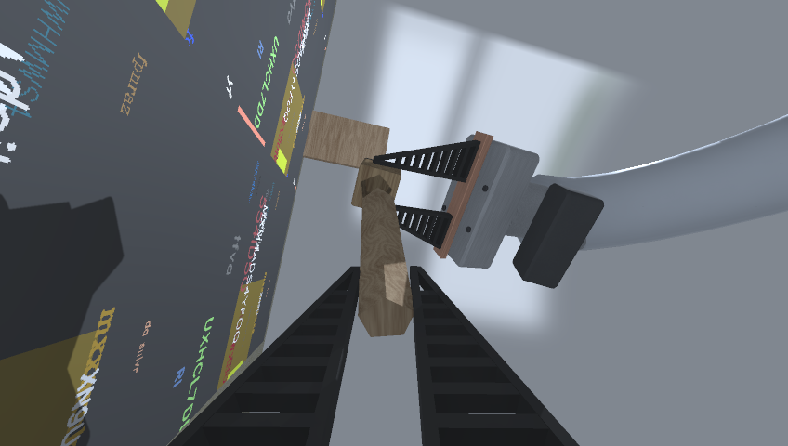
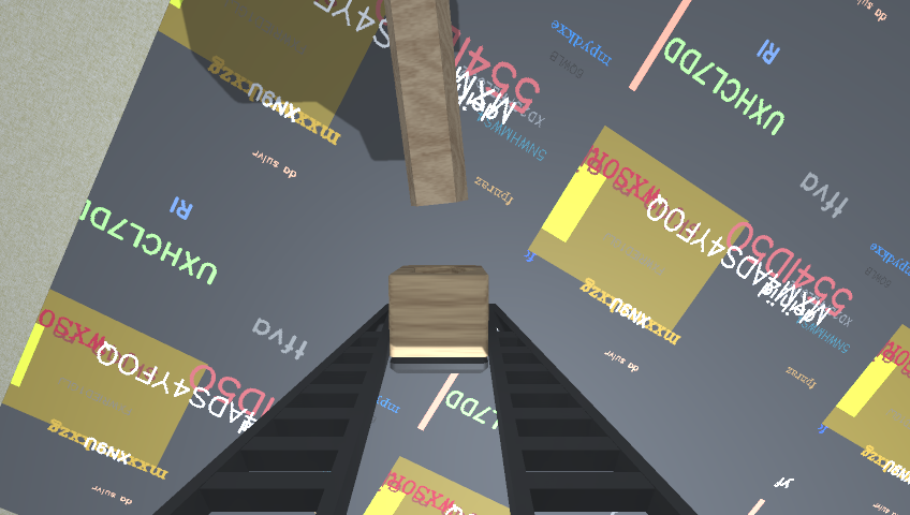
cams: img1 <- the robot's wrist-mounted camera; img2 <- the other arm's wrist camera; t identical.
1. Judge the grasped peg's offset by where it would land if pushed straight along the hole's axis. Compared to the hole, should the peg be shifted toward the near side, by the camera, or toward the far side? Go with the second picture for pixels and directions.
Toward the far side, 3.3 mm.
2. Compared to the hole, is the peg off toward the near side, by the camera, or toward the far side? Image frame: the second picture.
Toward the near side, 3.3 mm.
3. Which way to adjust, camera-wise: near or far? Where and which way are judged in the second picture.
Far.
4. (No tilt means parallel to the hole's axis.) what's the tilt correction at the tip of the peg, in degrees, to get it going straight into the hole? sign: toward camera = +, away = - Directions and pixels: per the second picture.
+7°
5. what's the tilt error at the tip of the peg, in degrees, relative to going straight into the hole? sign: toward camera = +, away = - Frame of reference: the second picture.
-7°
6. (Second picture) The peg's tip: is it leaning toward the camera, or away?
away
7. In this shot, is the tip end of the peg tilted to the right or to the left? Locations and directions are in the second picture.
It's tilted to the right.
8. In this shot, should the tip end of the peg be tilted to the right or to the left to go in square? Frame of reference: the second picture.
It should be tilted to the left.
